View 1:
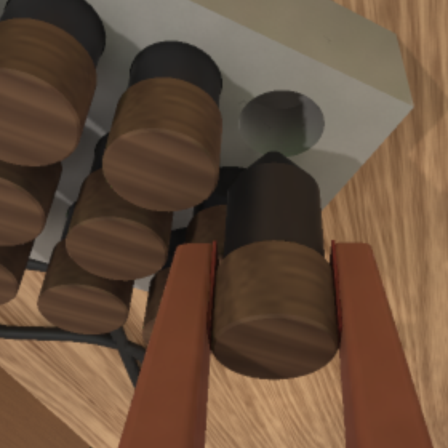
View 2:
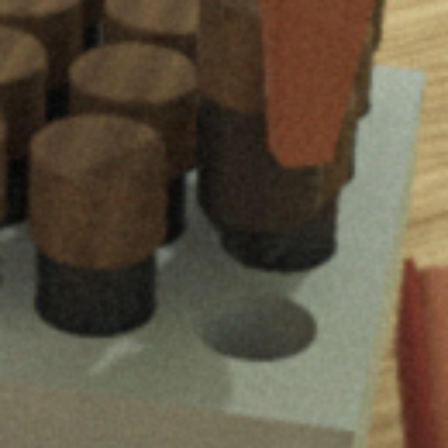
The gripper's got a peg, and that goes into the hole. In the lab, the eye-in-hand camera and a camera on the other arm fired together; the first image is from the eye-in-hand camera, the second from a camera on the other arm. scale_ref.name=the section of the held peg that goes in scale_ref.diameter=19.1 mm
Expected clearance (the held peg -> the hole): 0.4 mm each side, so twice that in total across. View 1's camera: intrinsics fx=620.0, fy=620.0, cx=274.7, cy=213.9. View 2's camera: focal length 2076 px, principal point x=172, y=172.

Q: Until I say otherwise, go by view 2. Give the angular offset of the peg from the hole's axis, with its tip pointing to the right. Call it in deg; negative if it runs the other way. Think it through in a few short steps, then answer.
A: Tip at x=253, y=261
20 mm back along its center line: x=261, y=149
If it were straight, that would be at x=261, y=149
The difference has a component of 0.0 px to the left
At about 6.64 px/mm, that's 0.0 / 6.64 = 0.0 mm
Its tail end leans asin(0.0 / 20) = 0° that way
Answer: 0
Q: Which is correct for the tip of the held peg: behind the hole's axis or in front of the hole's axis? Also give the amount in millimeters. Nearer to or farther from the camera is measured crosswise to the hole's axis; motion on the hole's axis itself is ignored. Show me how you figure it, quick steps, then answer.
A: View 2: tip at x=253, y=261, hole at x=254, y=325
View 1: tip at x=273, y=158, hole at x=281, y=125
Let g be the gap along the axis, d the offset away from view 2's camera, and s the offset to the right in view 2
s ≈ -1.0 mm
In view 2 it looks 9.9 mm out along the axis: 0.83 g + 0.56 d = 9.9
In view 1 it looks -1.9 mm across the axis (right is positive): -0.92 d + 0.39 s = -1.9
Solving: g = 10.8 mm, d = 1.6 mm
Answer: behind, 1.6 mm
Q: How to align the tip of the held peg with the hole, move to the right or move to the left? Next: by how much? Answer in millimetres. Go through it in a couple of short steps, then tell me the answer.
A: Tip at x=253, y=261, hole at x=254, y=325
Gap along the axis ≈ 10.9 mm
Pushed straight in, it lands at x=249, y=319
Its miss has a component of 6.1 px to the left
Scale that way ≈ 6.34 px/mm
Offset = 6.1 / 6.34 = 1.0 mm
Answer: right, 1.0 mm
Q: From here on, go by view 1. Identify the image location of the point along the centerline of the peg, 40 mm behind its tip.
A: x=274, y=314
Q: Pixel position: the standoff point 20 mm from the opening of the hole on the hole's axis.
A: x=282, y=187
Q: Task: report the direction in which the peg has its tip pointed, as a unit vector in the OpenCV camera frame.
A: [-0.01, -0.74, 0.67]
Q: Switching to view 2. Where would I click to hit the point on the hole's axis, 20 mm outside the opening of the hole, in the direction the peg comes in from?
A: x=262, y=217
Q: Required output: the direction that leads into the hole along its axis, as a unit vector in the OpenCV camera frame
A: [-0.04, 0.86, 0.50]
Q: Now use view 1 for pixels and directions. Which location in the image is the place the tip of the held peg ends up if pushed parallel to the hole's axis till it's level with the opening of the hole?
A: x=273, y=126
